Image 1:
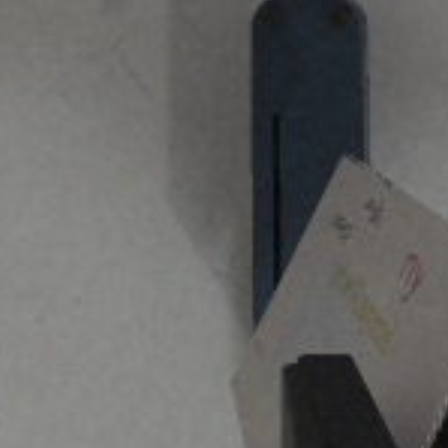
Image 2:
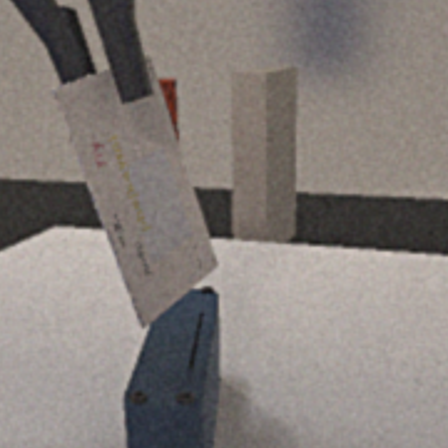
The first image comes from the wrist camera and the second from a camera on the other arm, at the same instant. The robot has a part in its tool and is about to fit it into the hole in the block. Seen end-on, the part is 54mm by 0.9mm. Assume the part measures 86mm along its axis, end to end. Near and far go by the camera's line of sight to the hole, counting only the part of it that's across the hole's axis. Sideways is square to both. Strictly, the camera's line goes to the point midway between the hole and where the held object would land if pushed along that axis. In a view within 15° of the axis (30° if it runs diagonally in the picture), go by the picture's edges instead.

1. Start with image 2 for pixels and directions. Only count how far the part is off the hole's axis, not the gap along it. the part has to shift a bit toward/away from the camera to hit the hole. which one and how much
toward, 3 mm
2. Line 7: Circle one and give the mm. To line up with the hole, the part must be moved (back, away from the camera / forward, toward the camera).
Forward, toward the camera, 3 mm
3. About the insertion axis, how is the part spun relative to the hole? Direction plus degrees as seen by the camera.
CW 28°
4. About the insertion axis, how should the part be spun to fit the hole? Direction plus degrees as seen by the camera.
CCW 28°
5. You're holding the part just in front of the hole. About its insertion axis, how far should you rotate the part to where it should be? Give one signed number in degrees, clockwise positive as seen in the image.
-28°
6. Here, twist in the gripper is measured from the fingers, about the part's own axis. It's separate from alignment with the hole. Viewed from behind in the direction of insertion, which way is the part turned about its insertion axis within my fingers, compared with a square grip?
Clockwise
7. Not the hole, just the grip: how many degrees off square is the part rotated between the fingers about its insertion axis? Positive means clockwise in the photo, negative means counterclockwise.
28°
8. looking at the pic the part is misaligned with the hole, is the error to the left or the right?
to the left
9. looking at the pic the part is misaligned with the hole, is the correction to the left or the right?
to the right
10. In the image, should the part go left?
No
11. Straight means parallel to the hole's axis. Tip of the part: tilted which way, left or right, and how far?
16° to the right
